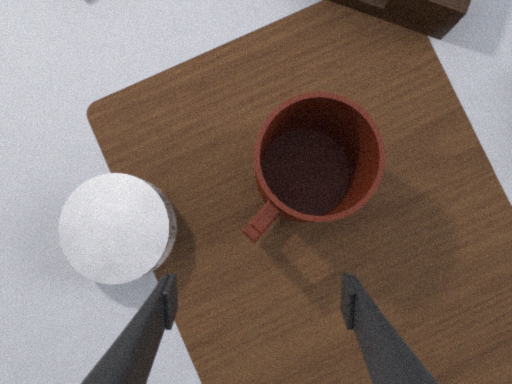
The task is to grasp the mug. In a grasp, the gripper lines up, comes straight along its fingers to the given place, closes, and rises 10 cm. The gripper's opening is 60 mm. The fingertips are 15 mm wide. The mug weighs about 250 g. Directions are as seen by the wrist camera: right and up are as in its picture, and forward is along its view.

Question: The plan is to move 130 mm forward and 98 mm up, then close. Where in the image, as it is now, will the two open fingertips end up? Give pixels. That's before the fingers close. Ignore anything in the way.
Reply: (211, 97) and (303, 97)

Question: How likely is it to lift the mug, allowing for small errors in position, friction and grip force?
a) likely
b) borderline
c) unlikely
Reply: c
